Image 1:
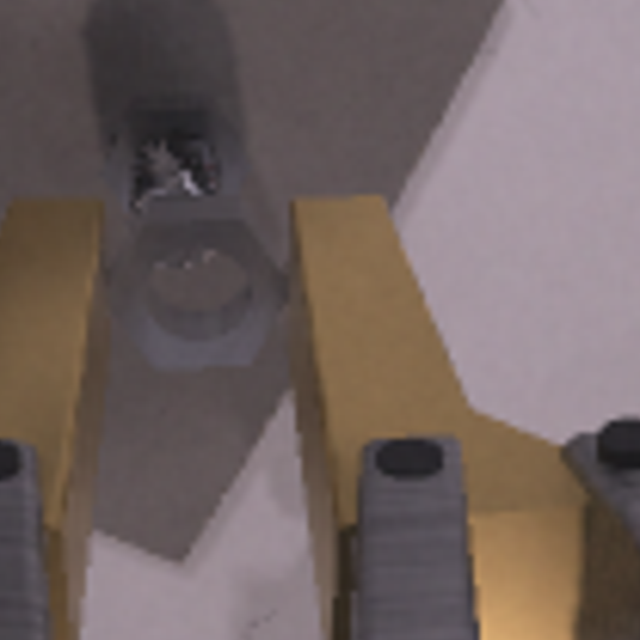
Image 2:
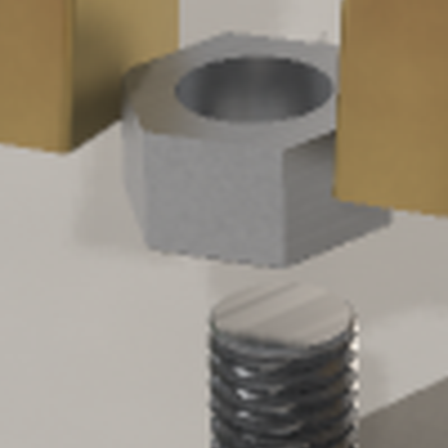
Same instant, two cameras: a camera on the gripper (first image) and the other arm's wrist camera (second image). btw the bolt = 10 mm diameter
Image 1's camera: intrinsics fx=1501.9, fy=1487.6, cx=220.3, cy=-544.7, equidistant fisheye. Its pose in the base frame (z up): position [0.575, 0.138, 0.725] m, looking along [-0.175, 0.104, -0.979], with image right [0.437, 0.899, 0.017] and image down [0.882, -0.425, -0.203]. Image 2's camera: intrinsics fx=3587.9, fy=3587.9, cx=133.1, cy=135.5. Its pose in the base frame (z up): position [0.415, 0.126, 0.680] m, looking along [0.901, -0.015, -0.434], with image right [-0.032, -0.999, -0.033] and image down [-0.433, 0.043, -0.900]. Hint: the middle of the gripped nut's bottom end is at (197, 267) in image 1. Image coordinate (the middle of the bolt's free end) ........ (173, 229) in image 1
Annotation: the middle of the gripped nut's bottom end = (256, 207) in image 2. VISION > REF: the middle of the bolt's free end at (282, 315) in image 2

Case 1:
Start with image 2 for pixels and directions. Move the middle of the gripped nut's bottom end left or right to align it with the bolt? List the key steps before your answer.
Leading end at (256, 207), bolt at (282, 315)
Gap along the axis ≈ 6.4 mm
Pushed straight on, it lands at (258, 293)
Its miss has a component of 23.5 px left
Scale that way ≈ 15.28 px/mm
Offset = 23.5 / 15.28 = 1.5 mm
So: right
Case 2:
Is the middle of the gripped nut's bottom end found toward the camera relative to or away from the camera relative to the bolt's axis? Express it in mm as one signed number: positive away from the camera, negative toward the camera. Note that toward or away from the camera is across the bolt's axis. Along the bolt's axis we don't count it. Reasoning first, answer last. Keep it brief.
Image 2: leading end at (256, 207), bolt at (282, 315)
Image 1: leading end at (197, 267), bolt at (173, 229)
Let g be the gap along the axis, d the offset away from image 2's camera, and s the offset to the right in image 2
s ≈ -1.5 mm
In image 2 it looks 7.0 mm out along the axis: 0.88 g + 0.48 d = 7.0
In image 1 it looks 4.0 mm out along the axis: 0.31 g + 0.86 d + 0.4 s = 4.0
Solving: g = 6.3 mm, d = 3.1 mm
So: 3.1
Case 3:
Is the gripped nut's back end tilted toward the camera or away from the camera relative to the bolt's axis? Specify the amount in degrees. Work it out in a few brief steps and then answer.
If it were straight, the gripped nut would be seen about 63° from end-on
It's seen about 63° from end-on
Its back end leans 63 - 63 = 0°
So: 0 degrees
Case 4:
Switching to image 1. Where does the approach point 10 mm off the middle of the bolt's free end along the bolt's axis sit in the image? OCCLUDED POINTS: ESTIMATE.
(171, 259)
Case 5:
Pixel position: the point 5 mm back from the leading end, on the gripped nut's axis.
(198, 283)
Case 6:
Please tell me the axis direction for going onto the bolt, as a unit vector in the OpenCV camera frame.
[-0.02, 0.20, 0.98]
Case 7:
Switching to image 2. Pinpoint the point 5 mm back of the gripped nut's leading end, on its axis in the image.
(255, 138)
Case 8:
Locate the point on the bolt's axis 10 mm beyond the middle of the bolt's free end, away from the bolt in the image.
(279, 177)
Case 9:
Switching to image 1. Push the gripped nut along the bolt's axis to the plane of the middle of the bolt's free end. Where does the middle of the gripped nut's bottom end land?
(197, 248)
